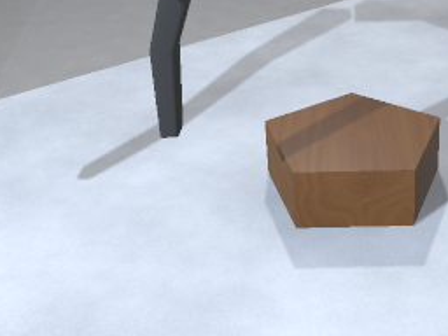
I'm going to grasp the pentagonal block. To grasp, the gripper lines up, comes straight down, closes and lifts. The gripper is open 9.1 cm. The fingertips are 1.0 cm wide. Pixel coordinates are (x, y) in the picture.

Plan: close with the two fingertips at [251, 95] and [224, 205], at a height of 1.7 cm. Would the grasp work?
No
